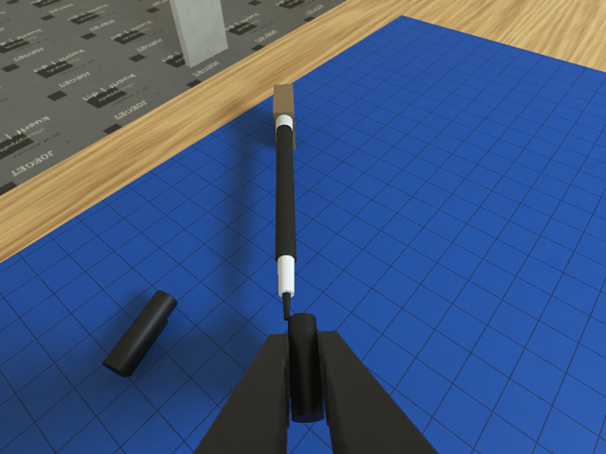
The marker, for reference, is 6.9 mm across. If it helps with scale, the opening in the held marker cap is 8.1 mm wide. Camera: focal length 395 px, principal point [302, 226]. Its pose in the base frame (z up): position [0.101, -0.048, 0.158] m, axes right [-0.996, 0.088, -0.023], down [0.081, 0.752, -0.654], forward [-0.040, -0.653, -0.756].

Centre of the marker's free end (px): [286, 319]
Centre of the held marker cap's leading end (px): [301, 318]
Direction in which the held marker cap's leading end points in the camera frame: [-0.06, -0.78, 0.63]
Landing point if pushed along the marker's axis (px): [301, 315]
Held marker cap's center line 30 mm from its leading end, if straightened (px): [305, 402]

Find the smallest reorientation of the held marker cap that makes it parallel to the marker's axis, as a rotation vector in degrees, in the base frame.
[2, 0, -1]

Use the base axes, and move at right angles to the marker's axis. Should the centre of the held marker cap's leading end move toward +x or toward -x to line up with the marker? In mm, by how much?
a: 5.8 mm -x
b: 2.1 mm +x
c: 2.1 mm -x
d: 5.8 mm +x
d

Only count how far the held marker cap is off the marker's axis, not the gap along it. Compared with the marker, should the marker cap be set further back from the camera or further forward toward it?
Further back

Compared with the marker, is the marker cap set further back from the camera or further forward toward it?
Further forward

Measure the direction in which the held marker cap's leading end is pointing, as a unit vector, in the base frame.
[-0.03, -1.00, 0.03]
